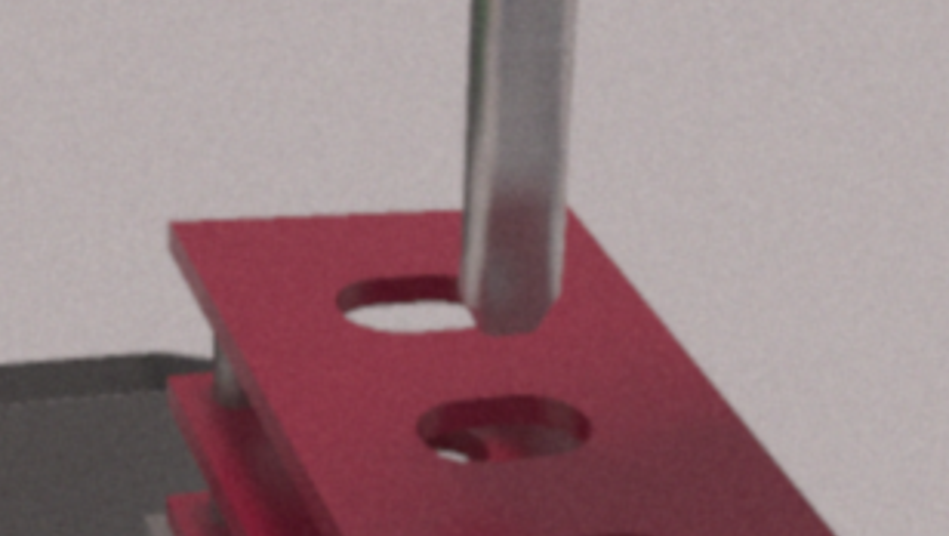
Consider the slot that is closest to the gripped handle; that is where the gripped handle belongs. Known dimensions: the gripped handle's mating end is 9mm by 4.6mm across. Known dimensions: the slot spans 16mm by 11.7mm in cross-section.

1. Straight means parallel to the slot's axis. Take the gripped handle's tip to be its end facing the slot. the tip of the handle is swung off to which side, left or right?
right
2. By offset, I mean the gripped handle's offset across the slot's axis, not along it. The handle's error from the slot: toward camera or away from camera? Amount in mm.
Toward camera, 0.9 mm.
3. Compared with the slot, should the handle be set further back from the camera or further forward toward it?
Further back
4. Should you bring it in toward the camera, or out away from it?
Out away from it
